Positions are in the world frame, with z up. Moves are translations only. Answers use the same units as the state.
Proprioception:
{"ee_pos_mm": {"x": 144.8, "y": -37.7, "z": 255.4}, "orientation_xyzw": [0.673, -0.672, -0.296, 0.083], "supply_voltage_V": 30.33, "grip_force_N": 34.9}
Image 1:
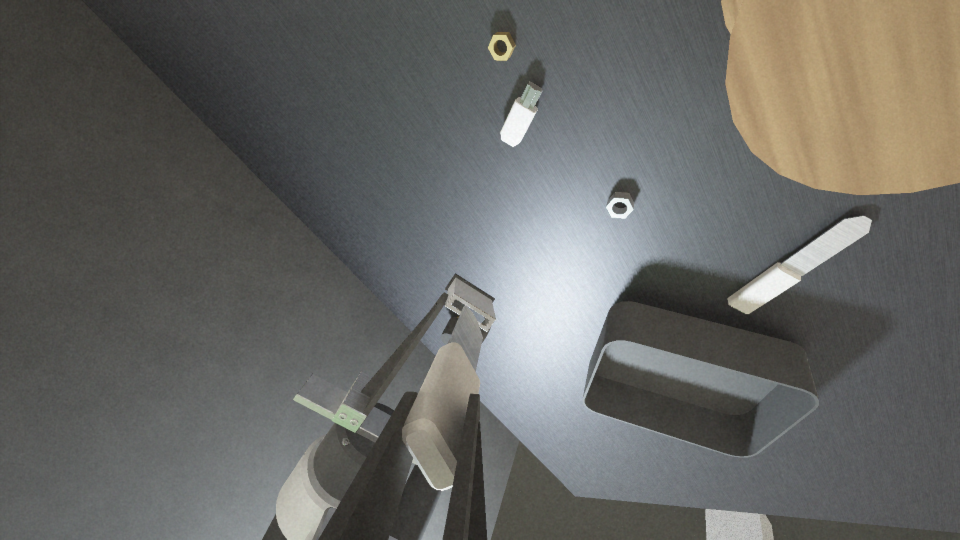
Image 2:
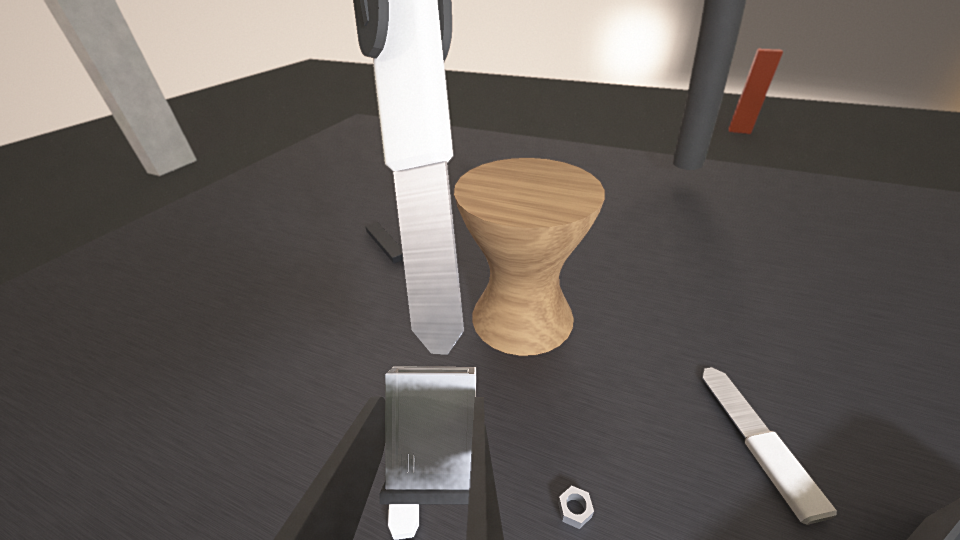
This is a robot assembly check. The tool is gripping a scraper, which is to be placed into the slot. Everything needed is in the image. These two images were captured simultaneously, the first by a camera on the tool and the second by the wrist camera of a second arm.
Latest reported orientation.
[0.673, -0.672, -0.296, 0.083]
